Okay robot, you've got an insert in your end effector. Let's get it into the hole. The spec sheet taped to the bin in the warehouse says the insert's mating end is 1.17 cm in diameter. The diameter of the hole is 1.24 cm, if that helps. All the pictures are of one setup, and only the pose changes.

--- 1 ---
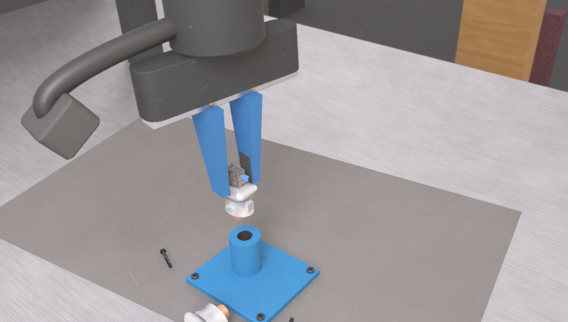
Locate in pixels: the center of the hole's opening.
(244, 235)

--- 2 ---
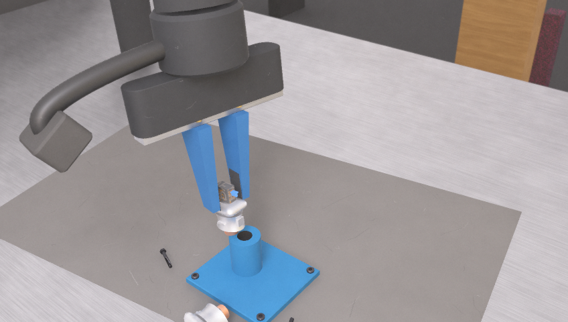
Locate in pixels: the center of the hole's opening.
(244, 235)
